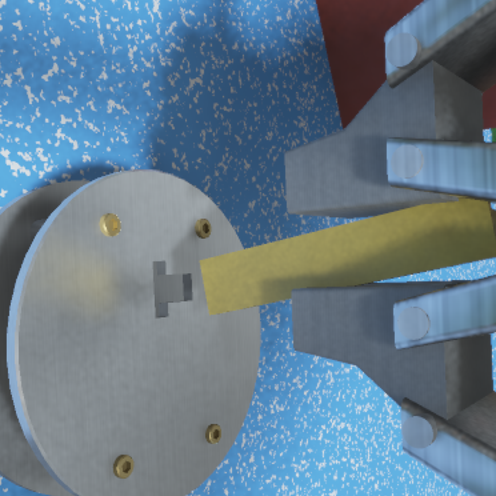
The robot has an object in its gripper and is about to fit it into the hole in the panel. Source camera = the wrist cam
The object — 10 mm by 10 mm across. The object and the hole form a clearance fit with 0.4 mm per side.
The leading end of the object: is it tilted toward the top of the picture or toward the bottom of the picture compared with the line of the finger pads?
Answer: down
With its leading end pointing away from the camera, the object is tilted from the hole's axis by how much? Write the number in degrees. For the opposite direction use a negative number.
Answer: -7
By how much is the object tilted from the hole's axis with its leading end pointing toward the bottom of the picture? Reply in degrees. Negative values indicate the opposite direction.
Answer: 9
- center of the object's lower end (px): [218, 286]
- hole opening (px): [173, 288]
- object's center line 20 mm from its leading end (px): [316, 265]
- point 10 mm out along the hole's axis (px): [213, 287]
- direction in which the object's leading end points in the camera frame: [-0.87, 0.19, 0.46]
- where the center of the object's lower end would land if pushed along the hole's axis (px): [173, 288]
